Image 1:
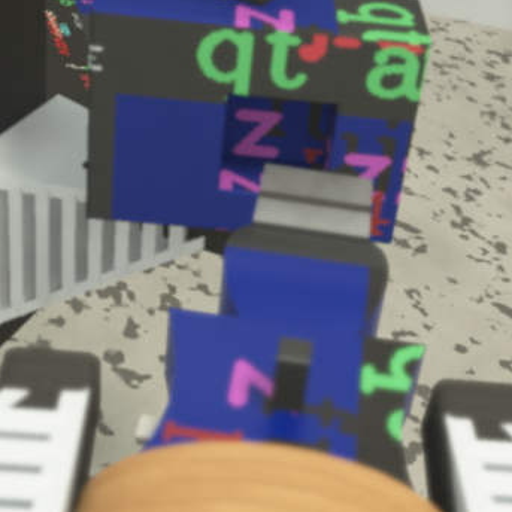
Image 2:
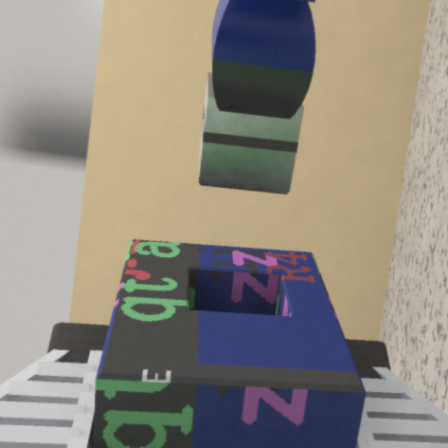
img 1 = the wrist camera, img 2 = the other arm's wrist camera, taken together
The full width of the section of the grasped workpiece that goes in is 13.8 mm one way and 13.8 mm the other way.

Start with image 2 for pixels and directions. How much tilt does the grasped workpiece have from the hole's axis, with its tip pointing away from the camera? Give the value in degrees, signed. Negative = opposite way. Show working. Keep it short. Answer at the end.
If it were straight, the grasped workpiece would be seen about 74° from end-on
It's seen about 68° from end-on
Its rear end leans 74 - 68 = 6° towards the camera, so its tip points away from the camera
=> 6
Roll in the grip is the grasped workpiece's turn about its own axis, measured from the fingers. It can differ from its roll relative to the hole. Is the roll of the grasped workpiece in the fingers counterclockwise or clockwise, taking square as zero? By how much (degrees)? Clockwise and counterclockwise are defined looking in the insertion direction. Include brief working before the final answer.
Across its tip, its midline runs from (200, 169) to (282, 178)
Square in the fingers, that would run from (200, 169) to (282, 178)
So it's rolled about 0°
=> 0 degrees
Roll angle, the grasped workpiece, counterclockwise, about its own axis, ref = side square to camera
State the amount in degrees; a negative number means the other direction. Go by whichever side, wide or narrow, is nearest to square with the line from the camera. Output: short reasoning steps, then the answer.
Across its tip, its midline runs from (200, 169) to (282, 178)
Square to the camera, that would run from (201, 167) to (282, 179)
So it's rolled about 5° counterclockwise
=> 5
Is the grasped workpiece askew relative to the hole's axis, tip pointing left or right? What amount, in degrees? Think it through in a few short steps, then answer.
Tip at (242, 173)
20 mm back along its center line: (259, 47)
If it were straight, that would be at (255, 44)
The difference has a component of 4.5 px right
At about 6.78 px/mm, that's 4.5 / 6.78 = 0.7 mm
Its rear end leans asin(0.7 / 20) = 2° that way, so its tip points left
=> left, 2 degrees
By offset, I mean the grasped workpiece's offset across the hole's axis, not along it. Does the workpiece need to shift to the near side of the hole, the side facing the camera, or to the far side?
near
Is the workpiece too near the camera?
No
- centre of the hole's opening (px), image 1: (276, 148)
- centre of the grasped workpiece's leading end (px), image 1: (312, 213)
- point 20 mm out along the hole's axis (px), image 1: (277, 224)
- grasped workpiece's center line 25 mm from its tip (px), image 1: (295, 335)
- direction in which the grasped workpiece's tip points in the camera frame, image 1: [0.08, -0.55, 0.83]
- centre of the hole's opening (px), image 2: (237, 289)
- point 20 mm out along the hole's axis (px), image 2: (250, 170)
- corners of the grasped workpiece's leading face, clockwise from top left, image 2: (201, 154), (279, 163), (286, 194), (200, 185)
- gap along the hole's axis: 18.1 mm
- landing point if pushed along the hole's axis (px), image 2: (231, 277)
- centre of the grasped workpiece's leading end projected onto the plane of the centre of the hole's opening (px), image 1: (308, 145)
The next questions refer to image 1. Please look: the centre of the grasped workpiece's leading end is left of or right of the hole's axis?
right
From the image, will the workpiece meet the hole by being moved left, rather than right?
Yes
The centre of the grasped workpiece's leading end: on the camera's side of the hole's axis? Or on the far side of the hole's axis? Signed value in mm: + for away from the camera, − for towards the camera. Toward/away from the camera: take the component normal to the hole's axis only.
-0.2
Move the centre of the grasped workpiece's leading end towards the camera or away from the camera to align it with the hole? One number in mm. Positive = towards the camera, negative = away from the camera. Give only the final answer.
-0.2
